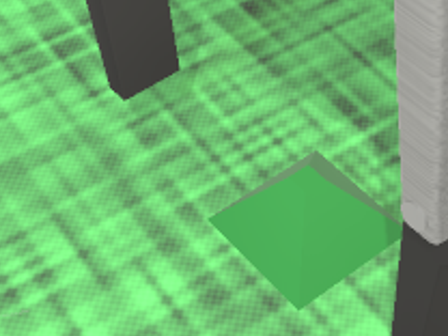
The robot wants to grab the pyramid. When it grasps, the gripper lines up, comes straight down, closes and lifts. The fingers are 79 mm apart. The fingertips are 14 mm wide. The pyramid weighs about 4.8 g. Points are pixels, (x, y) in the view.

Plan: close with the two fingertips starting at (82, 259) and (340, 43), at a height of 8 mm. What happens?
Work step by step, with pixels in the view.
Way in: clear.
Between the pads: nothing. They close 8 mm to the side of it.
Answer: The fingers miss it, and close on air.
